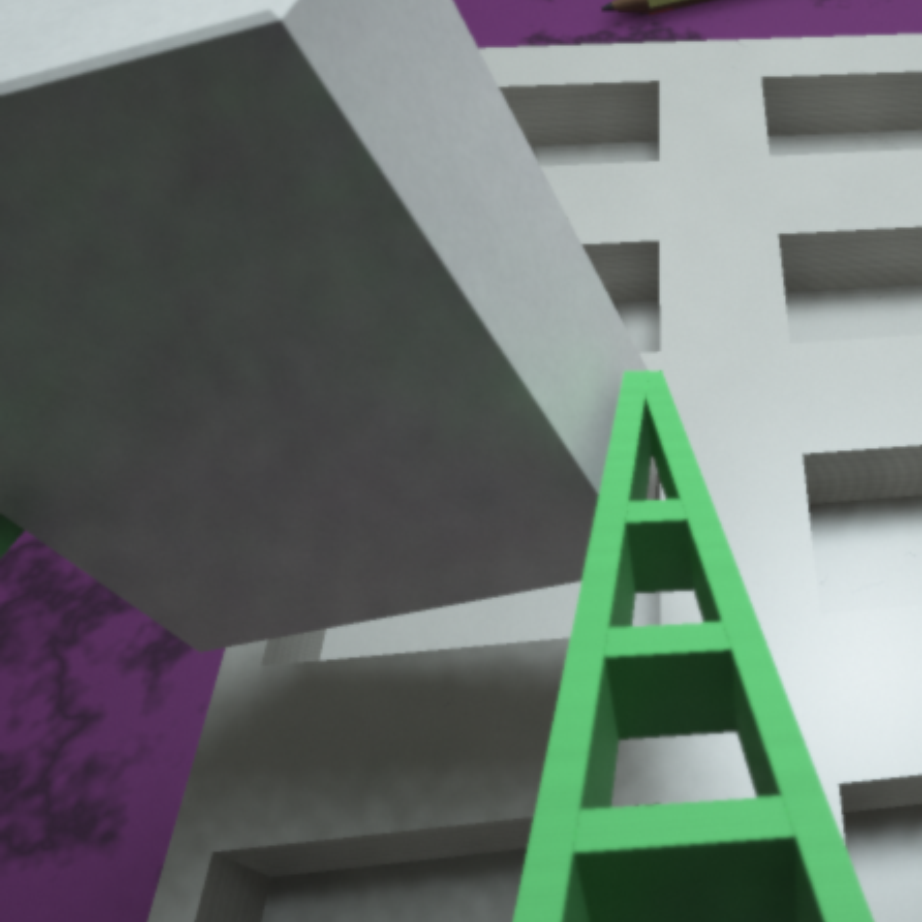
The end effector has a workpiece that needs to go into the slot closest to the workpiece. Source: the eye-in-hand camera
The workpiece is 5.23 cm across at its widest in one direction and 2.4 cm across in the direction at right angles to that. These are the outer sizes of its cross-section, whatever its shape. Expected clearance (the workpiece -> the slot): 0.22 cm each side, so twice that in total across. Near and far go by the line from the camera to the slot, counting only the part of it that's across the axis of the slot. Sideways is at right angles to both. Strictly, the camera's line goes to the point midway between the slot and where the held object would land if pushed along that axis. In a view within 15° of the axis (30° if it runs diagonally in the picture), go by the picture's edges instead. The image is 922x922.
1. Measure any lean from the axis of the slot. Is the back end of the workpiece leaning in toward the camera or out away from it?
away
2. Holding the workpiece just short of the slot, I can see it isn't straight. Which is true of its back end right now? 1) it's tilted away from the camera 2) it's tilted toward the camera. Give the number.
1
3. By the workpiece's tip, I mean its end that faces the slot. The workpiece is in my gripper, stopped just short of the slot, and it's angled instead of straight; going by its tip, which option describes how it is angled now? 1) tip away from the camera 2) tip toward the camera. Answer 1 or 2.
2
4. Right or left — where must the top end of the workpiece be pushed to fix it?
It must be pushed to the right.
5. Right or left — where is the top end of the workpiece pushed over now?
It is pushed over to the left.
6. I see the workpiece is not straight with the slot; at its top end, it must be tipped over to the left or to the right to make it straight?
It must be tipped to the right.
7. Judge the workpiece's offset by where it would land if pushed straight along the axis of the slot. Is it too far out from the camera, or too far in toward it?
Too far in toward the camera, 15 mm.
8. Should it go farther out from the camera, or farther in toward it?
Farther out from the camera, 15 mm.
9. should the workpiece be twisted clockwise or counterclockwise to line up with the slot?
counterclockwise
